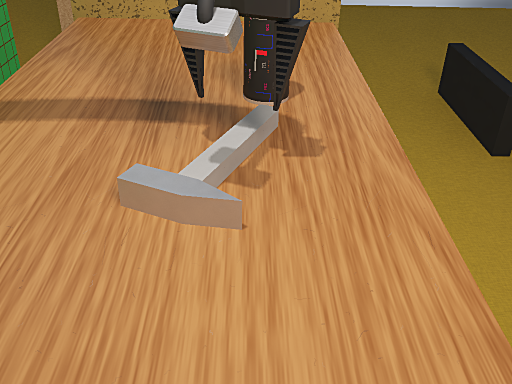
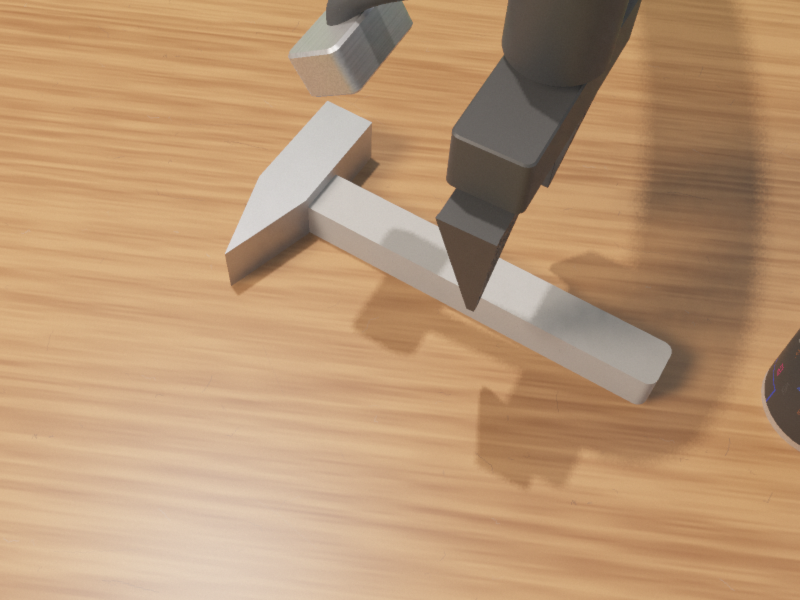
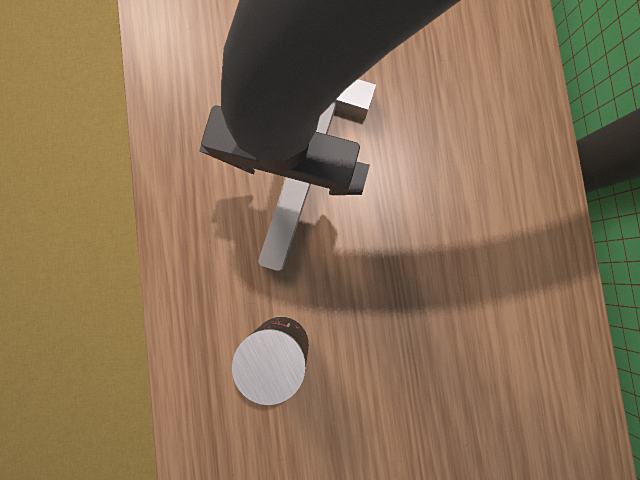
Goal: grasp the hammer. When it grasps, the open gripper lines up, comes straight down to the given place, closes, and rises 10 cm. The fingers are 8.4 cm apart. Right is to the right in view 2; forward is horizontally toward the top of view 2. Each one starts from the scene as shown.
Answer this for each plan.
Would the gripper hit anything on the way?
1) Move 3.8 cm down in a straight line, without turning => No
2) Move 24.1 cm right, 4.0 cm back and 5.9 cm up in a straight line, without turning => Yes
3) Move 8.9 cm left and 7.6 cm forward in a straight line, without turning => No
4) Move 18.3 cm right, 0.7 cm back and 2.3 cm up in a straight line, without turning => Yes
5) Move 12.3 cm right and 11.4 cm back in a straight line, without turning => Yes
